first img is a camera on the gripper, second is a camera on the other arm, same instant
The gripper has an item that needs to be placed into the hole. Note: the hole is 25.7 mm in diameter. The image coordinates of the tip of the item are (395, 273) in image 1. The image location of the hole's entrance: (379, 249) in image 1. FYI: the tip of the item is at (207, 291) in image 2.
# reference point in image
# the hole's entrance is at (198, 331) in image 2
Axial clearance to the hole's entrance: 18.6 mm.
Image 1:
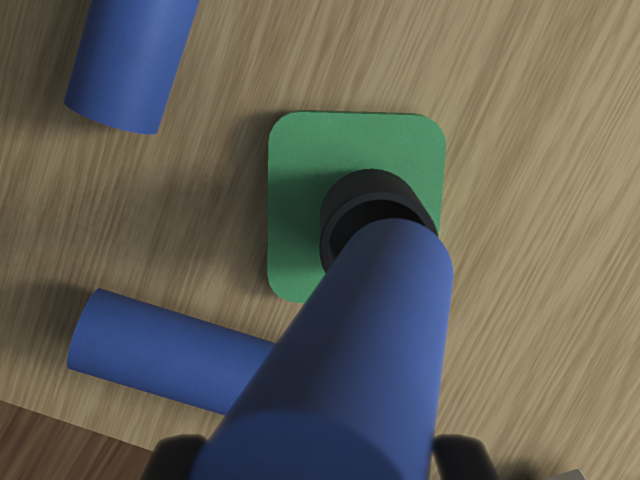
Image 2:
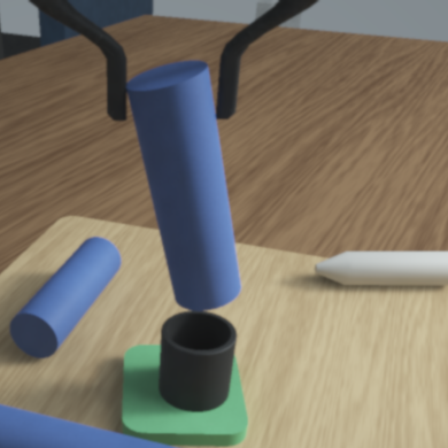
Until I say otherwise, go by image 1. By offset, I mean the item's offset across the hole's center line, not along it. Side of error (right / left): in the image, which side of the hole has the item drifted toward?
Right
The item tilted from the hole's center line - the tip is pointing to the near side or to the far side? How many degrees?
Far side, 4.4°
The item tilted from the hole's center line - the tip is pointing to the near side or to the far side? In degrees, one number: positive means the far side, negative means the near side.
4.4
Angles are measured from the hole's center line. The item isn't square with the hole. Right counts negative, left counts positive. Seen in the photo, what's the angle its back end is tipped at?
12.9°
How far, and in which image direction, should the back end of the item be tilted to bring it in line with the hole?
12.9° to the right
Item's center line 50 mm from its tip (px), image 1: (353, 380)
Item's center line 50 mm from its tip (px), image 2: (183, 168)
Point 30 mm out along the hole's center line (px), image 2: (204, 265)
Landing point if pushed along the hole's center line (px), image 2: (203, 330)
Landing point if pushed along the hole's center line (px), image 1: (386, 249)
